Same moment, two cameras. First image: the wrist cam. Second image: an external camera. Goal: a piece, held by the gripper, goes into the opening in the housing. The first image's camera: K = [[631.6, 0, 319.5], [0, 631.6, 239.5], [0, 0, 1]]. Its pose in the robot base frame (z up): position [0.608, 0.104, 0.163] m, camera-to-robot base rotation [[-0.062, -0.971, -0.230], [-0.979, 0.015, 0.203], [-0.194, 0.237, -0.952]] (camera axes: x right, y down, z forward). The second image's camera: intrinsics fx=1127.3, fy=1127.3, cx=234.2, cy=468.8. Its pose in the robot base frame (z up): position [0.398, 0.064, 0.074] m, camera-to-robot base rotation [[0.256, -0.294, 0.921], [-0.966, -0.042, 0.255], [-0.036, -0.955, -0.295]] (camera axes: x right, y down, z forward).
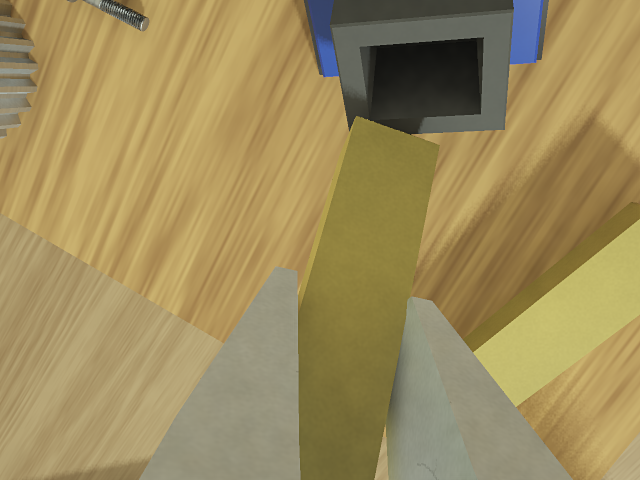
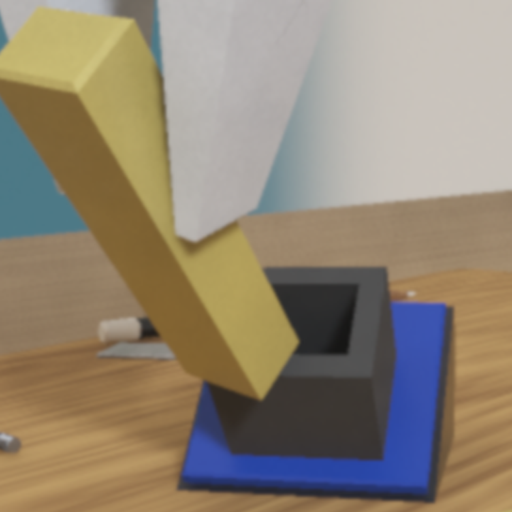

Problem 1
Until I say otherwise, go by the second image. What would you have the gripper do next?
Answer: Swing the piece's rear end 10° right, pivoting on its tip. Turn it 24° counterclockwise, as seen from its rear end. Shift the piece 11.6 mm right and 10.1 mm away from the camera. Then guide it straight in.
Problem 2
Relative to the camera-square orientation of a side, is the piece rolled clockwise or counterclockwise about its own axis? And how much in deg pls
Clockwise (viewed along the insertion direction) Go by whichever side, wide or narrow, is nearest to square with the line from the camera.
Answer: 33° counterclockwise
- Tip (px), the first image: (388, 147)
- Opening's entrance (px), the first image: (422, 81)
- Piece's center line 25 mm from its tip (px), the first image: (363, 248)
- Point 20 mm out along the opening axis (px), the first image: (420, 156)
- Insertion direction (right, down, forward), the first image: [0.11, -0.80, 0.60]
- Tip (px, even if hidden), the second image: (243, 360)
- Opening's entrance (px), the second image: (296, 318)
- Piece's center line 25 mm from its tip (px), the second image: (192, 275)
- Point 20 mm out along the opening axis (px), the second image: (280, 243)
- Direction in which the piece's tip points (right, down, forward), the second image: [0.34, 0.49, 0.80]
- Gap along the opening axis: 3.5 mm
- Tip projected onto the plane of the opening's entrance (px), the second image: (246, 372)
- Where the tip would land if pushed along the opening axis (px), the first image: (389, 135)
